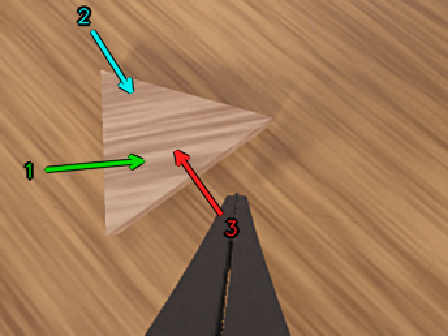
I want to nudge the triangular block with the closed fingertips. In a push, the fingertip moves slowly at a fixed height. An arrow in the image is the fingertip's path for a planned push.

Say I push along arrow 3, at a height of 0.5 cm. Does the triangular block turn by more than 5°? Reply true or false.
false
